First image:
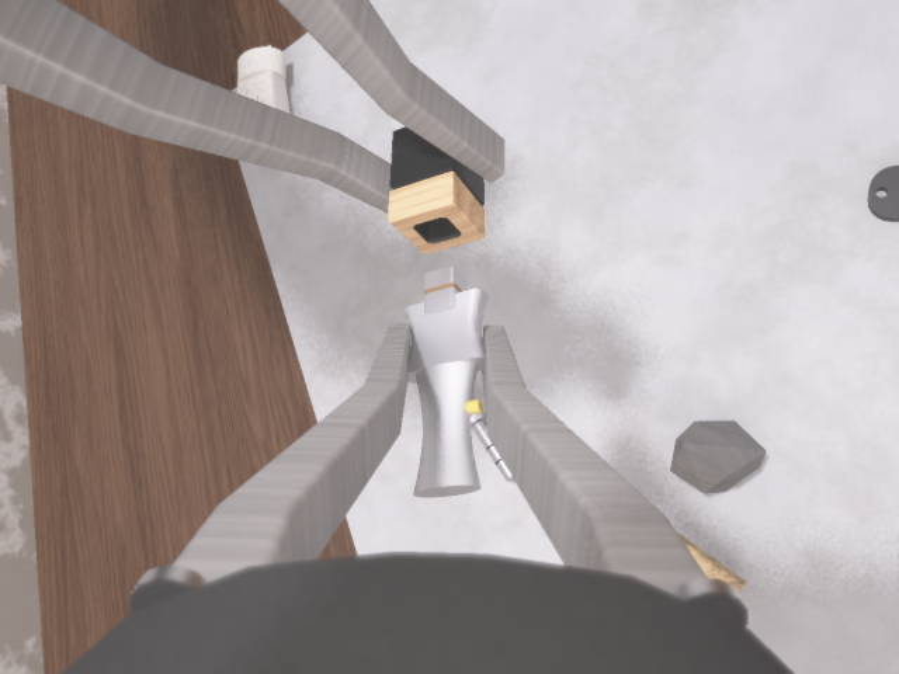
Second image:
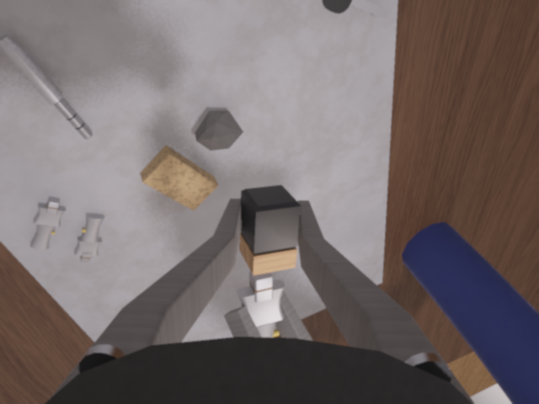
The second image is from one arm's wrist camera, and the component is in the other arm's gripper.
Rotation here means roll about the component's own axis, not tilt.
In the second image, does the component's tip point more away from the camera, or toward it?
toward

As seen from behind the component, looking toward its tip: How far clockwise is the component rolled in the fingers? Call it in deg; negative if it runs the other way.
-28

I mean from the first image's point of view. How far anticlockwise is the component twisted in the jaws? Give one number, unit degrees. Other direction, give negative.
28

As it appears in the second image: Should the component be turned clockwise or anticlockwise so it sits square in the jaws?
anticlockwise

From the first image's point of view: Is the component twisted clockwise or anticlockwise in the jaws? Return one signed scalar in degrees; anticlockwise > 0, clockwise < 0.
28
